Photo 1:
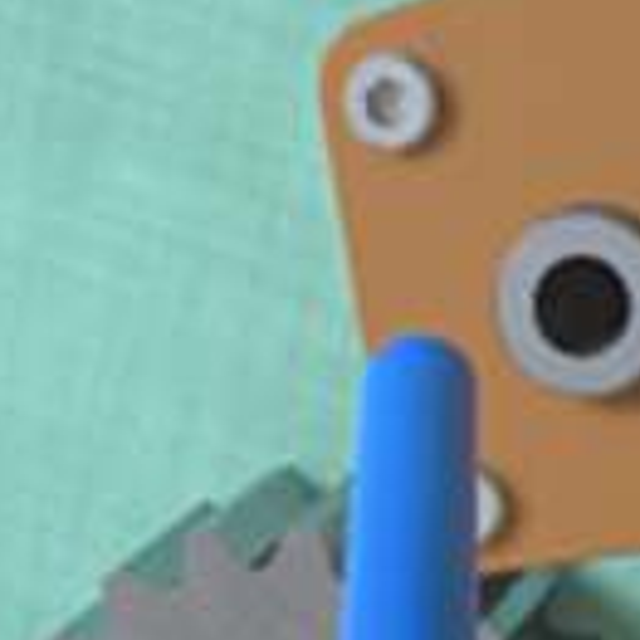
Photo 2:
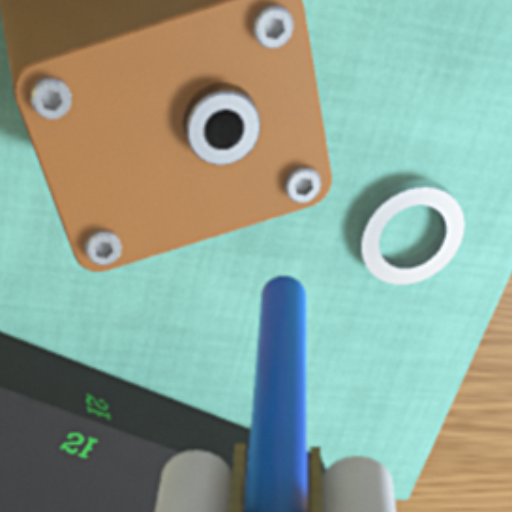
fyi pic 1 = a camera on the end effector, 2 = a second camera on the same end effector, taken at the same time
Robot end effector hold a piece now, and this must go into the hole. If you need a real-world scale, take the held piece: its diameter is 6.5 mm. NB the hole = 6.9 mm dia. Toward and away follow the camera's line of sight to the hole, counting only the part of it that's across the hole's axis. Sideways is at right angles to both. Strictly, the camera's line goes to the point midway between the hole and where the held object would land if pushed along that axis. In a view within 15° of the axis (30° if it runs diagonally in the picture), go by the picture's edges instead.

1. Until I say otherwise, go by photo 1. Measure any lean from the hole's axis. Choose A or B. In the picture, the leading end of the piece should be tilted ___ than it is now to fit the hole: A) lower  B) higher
A
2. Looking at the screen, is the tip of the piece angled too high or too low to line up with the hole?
Too high
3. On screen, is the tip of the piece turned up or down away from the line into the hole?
up
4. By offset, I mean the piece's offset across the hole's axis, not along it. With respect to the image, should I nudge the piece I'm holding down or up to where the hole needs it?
down
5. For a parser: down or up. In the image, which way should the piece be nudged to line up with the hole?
down
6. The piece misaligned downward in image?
No
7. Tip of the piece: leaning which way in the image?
Left
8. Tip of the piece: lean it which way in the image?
Right
